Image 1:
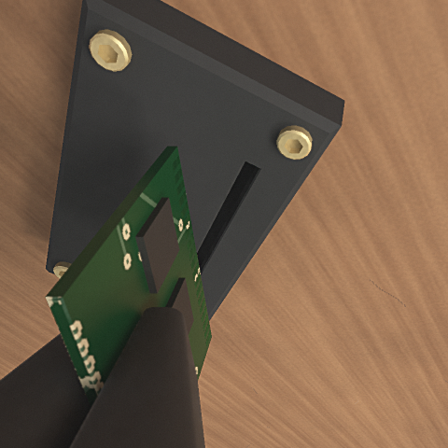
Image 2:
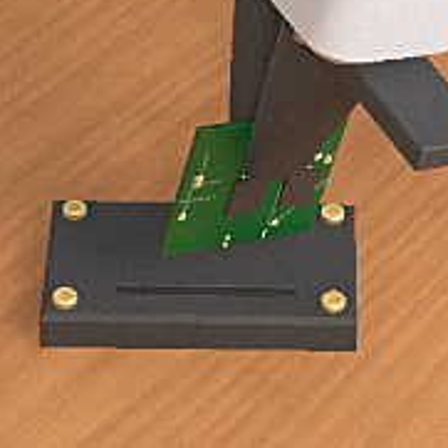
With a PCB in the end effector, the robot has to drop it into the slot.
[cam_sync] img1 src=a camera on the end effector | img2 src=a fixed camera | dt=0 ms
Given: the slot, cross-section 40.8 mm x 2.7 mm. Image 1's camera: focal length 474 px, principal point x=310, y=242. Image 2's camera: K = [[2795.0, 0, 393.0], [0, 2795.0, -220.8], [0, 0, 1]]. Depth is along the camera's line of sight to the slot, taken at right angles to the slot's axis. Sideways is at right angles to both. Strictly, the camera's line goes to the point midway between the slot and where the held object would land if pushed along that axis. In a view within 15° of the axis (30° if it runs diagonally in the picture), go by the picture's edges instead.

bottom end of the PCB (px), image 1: x=192, y=253
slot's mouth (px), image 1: x=214, y=234
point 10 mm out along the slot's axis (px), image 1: x=201, y=271
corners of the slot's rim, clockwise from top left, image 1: x=245, y=162, x=259, y=169, x=192, y=287, x=181, y=282
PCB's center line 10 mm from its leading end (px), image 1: x=176, y=288
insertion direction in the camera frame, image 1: [0.12, -0.72, 0.68]
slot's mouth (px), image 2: x=206, y=289
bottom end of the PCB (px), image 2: x=235, y=242
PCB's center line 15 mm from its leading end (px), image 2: x=251, y=191
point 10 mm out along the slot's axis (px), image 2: x=206, y=257
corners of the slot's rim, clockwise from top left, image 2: x=117, y=284, x=295, y=287, x=295, y=295, x=116, y=292
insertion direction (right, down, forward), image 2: [-0.04, 0.84, 0.53]
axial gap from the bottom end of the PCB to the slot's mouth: 11.7 mm
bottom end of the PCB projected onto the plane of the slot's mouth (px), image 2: x=234, y=280
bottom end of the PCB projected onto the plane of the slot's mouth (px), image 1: x=210, y=208
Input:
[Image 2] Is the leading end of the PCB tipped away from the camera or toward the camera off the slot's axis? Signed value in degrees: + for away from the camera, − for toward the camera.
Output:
-3
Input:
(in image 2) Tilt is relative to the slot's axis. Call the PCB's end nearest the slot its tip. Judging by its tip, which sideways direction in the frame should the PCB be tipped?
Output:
Right
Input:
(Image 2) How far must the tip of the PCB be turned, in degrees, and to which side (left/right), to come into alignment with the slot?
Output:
14 degrees, right
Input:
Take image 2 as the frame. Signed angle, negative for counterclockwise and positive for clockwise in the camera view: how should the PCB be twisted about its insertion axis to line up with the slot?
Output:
30°
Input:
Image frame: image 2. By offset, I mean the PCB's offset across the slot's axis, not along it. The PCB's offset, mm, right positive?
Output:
6.5 mm
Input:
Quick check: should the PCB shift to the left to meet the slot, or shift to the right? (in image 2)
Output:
It should shift to the left.
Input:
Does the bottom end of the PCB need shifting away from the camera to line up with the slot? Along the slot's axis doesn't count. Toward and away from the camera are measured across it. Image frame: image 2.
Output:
no
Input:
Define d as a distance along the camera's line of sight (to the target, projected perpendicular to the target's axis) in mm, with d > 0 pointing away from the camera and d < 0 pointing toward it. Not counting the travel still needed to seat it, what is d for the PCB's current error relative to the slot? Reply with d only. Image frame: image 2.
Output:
3.0
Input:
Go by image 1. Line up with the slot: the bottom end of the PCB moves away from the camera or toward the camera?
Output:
away
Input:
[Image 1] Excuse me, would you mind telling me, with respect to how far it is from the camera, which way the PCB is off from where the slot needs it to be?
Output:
Too near the camera
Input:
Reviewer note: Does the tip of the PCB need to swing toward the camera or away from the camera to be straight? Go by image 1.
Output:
The tip needs to swing 14° toward the camera.
